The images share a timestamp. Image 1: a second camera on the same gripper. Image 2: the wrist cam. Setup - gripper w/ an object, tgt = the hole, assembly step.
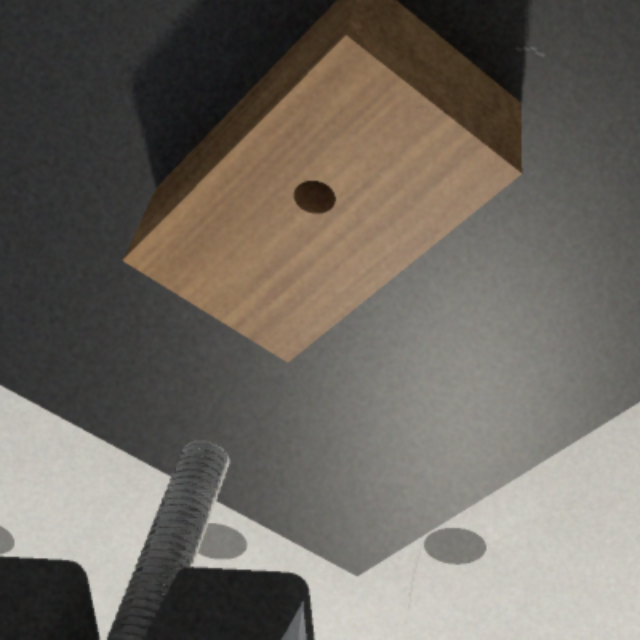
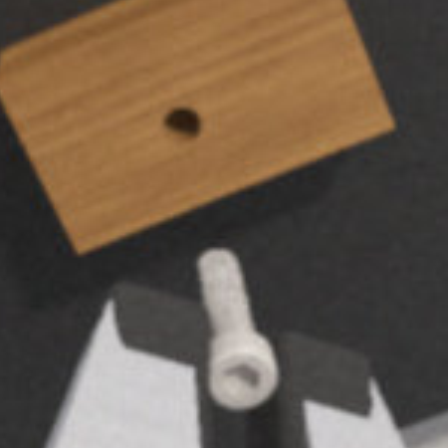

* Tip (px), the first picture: (206, 455)
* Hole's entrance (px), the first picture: (314, 197)
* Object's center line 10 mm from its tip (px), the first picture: (164, 565)
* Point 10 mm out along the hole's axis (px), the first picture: (298, 258)
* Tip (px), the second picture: (217, 267)
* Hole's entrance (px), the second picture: (182, 125)
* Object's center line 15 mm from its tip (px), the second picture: (233, 344)
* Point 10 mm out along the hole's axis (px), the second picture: (185, 154)
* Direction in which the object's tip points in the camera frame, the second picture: [-0.04, -0.53, 0.85]
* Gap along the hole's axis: 3.53 cm
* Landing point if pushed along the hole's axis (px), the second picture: (201, 143)
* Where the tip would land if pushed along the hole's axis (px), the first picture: (286, 187)
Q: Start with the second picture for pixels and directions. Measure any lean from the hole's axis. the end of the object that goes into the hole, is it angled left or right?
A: left
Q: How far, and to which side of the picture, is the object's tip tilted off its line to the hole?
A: 2° to the left
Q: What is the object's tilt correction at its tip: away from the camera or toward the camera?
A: The tip needs 3° away from the camera.
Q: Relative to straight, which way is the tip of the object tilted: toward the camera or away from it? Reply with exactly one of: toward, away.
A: toward
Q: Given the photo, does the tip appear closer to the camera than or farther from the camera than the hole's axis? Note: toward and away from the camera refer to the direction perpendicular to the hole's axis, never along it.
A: Farther
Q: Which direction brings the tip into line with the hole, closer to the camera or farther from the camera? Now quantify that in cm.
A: 0.26 cm closer
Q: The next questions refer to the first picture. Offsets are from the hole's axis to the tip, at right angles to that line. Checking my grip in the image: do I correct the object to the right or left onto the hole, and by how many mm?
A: Right, 3.2 mm
